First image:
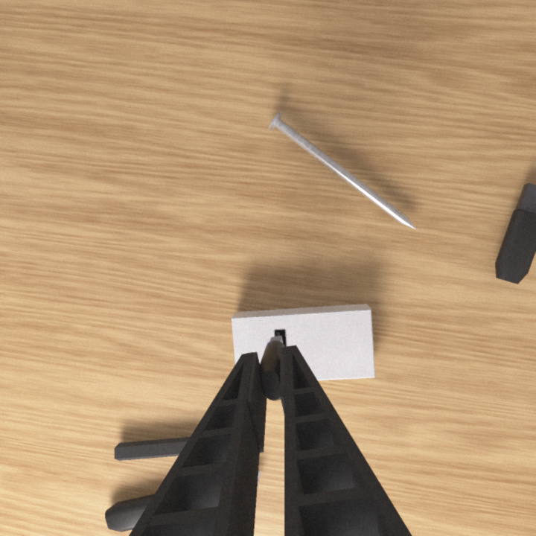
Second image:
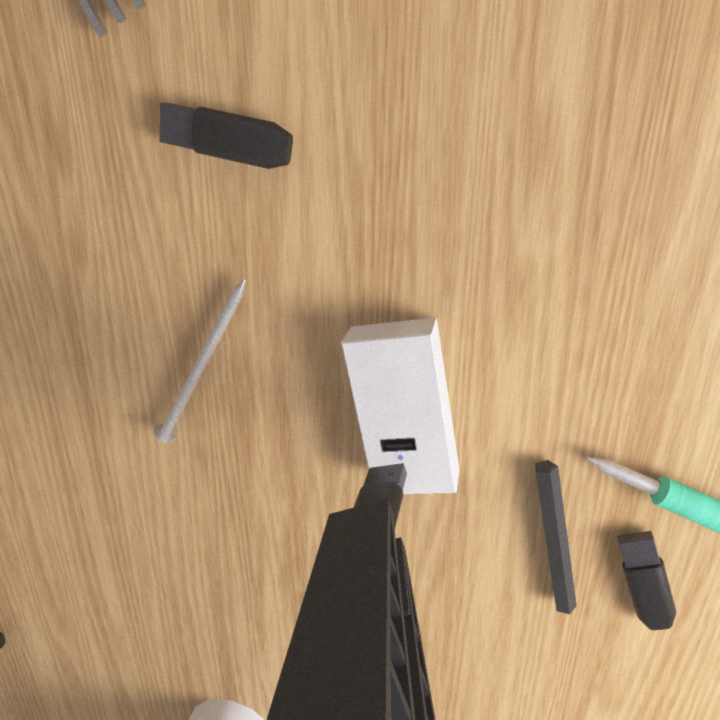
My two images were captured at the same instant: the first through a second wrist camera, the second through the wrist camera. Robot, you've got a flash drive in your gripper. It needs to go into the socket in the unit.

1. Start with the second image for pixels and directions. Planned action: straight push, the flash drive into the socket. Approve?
Not yet. Turn the flash drive 6.3 degrees clockwise, as seen from its back end. Shift the flash drive 1 mm to the right. Then guide it straight in.
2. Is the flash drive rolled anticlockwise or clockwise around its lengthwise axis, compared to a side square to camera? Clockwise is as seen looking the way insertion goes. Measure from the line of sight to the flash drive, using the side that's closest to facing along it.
Anticlockwise
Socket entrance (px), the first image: (280, 343)
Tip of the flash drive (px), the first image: (278, 350)
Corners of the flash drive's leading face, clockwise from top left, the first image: (270, 337), (281, 335), (287, 364), (276, 365)
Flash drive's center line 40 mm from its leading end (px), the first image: (272, 382)
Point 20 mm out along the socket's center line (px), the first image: (278, 355)
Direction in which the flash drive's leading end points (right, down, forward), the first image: [0.08, -0.06, 0.99]
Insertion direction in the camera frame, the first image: [0.08, -0.06, 0.99]
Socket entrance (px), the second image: (398, 444)
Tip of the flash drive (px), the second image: (388, 470)
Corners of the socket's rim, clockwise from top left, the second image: (380, 440), (414, 438), (416, 449), (382, 451)
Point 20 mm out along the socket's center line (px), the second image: (388, 478)
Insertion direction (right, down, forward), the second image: [0.22, -0.41, 0.89]
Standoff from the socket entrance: 16 mm
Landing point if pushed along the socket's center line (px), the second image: (396, 444)
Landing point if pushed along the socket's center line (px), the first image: (280, 341)
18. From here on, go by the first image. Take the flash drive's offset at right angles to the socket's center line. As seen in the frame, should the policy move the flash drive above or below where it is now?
Below
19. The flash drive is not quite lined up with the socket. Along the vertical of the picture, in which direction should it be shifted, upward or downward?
Downward
